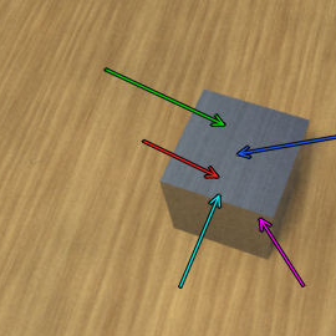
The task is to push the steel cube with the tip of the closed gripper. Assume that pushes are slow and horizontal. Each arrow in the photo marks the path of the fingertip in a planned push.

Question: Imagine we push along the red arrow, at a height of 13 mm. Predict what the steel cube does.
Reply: It slides along with almost no turn.
